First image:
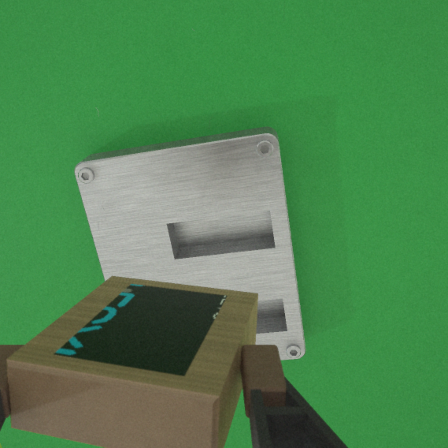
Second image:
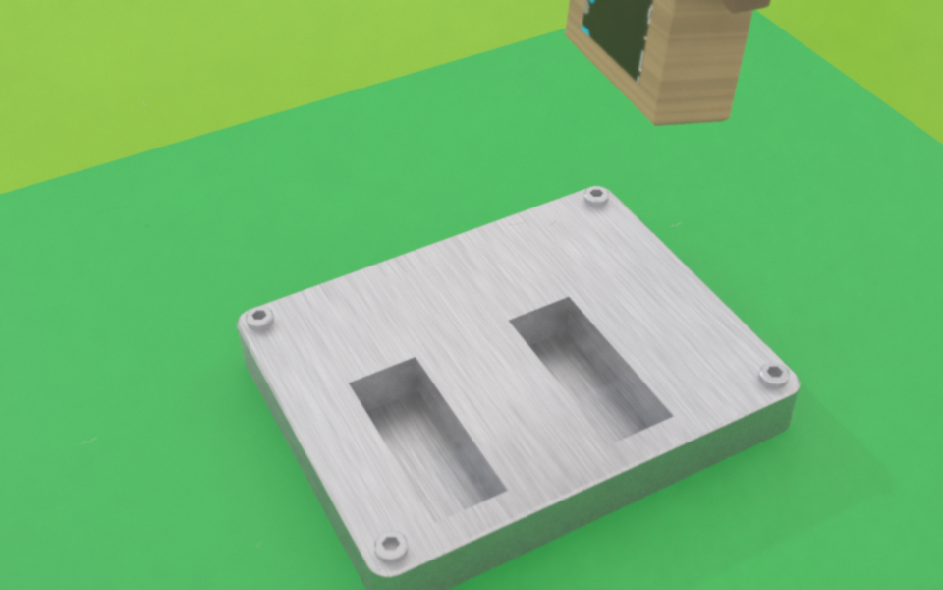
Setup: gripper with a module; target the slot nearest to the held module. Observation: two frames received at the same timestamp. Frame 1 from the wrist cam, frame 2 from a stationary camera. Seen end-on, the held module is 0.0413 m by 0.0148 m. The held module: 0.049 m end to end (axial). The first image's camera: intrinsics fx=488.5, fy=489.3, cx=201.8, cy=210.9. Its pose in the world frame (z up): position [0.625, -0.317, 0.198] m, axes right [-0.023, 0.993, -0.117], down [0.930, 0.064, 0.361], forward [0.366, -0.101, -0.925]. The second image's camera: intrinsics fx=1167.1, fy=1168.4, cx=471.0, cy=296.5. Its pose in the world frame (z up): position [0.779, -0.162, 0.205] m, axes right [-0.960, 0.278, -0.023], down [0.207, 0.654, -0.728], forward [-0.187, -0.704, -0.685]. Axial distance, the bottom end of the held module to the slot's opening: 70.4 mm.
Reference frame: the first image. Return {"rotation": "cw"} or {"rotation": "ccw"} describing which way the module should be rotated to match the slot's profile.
{"rotation": "ccw"}

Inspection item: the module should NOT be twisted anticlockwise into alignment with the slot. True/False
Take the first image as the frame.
False

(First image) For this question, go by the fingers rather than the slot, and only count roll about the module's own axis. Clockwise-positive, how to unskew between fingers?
-1.6°

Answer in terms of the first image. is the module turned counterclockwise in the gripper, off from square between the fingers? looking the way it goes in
no
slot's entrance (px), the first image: [220, 235]
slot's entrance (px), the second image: [587, 366]
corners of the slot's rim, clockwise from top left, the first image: [166, 223], [270, 210], [275, 247], [174, 259]
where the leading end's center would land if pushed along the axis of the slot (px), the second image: [617, 342]

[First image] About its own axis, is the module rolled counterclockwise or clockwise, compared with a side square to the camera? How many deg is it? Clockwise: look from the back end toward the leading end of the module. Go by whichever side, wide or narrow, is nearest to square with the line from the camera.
31.8° counterclockwise
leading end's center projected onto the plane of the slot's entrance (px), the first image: [209, 214]
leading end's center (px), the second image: [641, 78]
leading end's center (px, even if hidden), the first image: [183, 308]

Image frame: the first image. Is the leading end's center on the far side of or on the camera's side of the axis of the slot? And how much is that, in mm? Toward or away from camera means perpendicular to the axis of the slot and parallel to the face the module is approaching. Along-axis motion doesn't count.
8.1 mm to the camera's side

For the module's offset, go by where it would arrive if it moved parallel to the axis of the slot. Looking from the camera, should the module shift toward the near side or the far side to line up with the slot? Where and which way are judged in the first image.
Far side

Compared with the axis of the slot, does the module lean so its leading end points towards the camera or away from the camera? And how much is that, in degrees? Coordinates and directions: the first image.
7.0° away

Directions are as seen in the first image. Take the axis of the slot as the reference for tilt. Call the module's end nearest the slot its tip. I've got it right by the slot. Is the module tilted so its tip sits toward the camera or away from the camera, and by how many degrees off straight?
Tip away from the camera, 7.0°
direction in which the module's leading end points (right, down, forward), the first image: [0.25, -0.21, 0.95]
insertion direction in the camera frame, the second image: [0.02, 0.73, 0.69]

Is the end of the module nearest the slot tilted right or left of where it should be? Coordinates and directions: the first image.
right
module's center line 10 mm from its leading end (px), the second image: [649, 27]
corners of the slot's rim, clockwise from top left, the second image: [508, 320], [569, 296], [673, 416], [608, 445]
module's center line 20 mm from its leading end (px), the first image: [159, 341]
